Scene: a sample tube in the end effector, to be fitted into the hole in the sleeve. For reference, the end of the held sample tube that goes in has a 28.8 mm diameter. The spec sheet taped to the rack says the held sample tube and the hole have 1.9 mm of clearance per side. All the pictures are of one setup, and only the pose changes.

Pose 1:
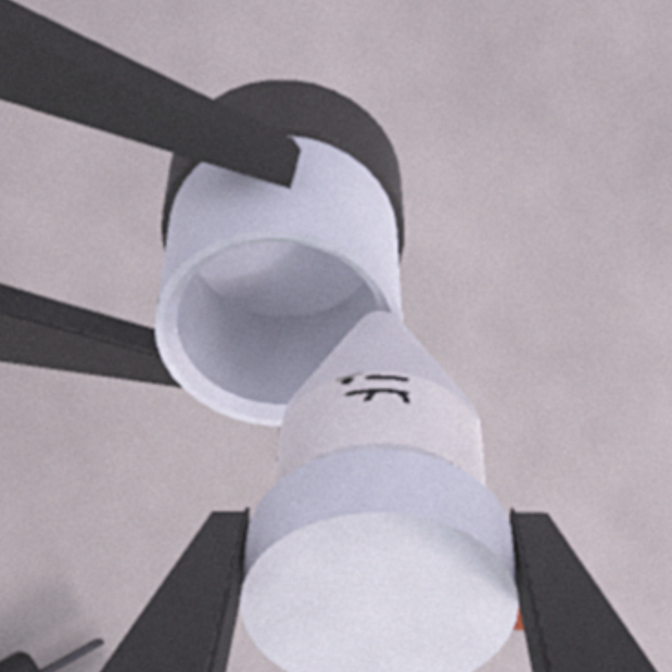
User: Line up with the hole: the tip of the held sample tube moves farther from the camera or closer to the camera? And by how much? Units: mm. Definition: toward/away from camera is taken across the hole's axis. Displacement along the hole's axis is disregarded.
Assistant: Farther, 1.7 mm
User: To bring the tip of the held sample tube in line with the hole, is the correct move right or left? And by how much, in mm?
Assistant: Left, 15.9 mm
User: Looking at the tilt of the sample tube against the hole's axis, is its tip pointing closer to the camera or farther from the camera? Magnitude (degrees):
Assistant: Farther, 2°
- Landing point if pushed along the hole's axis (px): (380, 326)
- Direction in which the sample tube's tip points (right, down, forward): [0.01, -0.71, 0.70]

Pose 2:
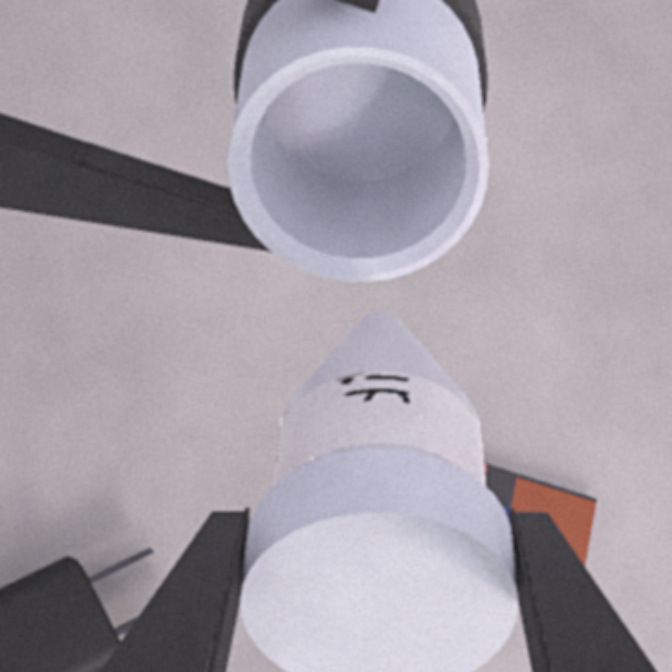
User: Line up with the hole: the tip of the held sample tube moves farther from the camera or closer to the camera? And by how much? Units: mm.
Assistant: Closer, 21.9 mm
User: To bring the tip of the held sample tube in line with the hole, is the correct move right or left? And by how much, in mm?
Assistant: Left, 3.7 mm
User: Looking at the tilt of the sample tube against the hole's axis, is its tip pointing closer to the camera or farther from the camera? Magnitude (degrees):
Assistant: 0°
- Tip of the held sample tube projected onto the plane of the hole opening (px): (380, 295)
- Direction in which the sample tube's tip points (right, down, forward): [0.01, -0.71, 0.70]
